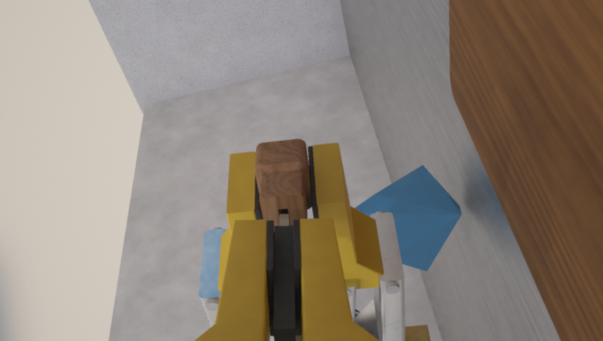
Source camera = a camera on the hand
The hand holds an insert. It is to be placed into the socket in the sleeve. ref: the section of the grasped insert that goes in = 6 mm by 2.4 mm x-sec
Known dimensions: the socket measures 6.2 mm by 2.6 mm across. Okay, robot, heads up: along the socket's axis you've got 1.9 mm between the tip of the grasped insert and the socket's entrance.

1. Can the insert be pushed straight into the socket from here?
Not yet. Turn the insert 6° anticlockwise, as seen from its tail end. Then slide it straight in.
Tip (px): (284, 222)
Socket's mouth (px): (284, 217)
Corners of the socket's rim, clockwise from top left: (277, 209), (287, 208), (290, 225), (281, 226)
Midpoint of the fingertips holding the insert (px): (284, 254)
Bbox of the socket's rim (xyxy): [277, 208, 290, 226]
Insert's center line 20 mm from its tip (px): (284, 281)
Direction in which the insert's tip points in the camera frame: [-0.03, -0.63, 0.78]
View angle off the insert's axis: 44°
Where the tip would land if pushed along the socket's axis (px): (284, 217)
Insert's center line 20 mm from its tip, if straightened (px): (284, 281)
